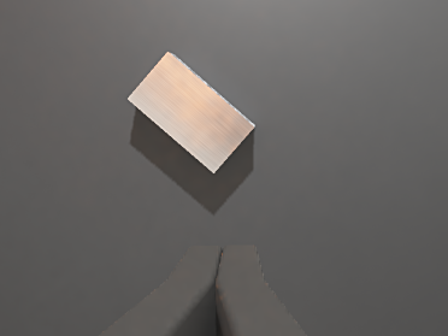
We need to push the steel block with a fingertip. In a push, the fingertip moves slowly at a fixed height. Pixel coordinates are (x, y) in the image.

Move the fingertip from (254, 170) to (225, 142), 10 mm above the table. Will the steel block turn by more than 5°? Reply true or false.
false
